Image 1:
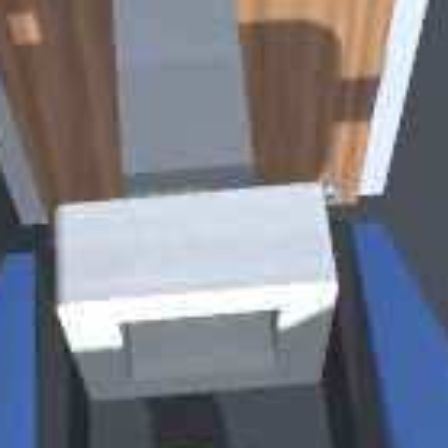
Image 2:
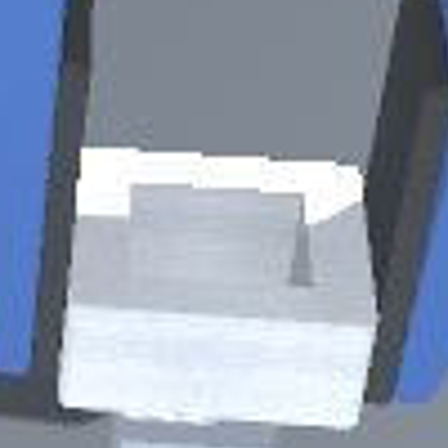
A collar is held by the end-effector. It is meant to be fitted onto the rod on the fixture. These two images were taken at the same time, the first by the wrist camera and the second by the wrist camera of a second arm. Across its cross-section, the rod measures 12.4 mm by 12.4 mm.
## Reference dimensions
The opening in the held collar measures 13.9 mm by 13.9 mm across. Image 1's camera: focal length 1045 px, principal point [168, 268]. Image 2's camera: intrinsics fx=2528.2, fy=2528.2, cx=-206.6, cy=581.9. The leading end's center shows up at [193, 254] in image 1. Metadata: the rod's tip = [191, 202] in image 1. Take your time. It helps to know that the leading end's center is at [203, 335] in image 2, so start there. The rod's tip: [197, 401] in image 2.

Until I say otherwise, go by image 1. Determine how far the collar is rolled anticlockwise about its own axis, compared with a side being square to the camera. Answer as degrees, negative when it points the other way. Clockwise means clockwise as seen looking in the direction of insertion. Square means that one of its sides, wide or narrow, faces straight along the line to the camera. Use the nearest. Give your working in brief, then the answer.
Across its leading end, its midline runs from [72, 264] to [314, 243]
Square to the camera, that would run from [72, 264] to [314, 243]
So it's rolled about 0°
Answer: 0
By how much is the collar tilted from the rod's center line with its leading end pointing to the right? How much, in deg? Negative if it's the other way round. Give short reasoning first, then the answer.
Leading end at [193, 254]
10 mm back along its center line: [201, 349]
If it were straight, that would be at [201, 349]
The difference has a component of 0.0 px to the right
At about 10.96 px/mm, that's 0.0 / 10.96 = 0.0 mm
Its back end leans asin(0.0 / 10) = 0° that way
Answer: 0
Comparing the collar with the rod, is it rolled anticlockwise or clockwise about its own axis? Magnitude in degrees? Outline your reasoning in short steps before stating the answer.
Across its leading end, its midline runs from [72, 264] to [314, 243]
Matched to the rod, that would run from [72, 264] to [314, 243]
So it's rolled about 0°
Answer: 0°
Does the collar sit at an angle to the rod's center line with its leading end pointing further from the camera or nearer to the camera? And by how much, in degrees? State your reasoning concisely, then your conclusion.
If it were straight, the collar would be seen about 62° from end-on
It's seen about 62° from end-on
Its back end leans 62 - 62 = 0°
Answer: 0°
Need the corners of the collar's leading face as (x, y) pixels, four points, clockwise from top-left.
[52, 203], [323, 178], [307, 295], [87, 314]
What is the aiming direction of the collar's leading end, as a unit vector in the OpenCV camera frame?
[-0.07, -0.89, 0.46]
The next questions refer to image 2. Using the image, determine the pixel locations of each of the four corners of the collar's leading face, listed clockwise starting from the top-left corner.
[63, 247], [339, 266], [358, 431], [56, 409]
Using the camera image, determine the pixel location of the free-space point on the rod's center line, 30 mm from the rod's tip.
[245, 77]
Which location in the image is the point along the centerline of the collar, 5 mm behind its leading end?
[211, 283]
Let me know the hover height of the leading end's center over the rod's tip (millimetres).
6.1
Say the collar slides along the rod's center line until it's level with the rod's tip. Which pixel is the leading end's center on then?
[194, 396]
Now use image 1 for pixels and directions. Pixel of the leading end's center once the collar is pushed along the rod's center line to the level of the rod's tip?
[188, 199]
